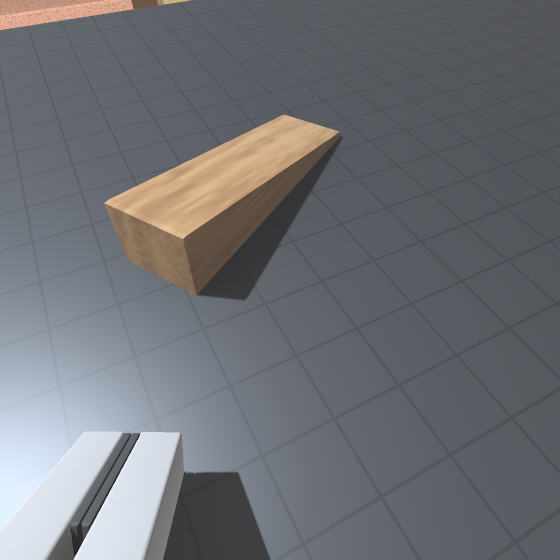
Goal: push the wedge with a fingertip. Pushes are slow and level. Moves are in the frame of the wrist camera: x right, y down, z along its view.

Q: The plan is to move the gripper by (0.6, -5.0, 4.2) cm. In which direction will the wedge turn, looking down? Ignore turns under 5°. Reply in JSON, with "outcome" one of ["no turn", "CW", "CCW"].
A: {"outcome": "no turn"}

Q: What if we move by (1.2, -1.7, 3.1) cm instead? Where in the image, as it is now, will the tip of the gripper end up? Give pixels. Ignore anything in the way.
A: (208, 354)

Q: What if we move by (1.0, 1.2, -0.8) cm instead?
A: (170, 525)
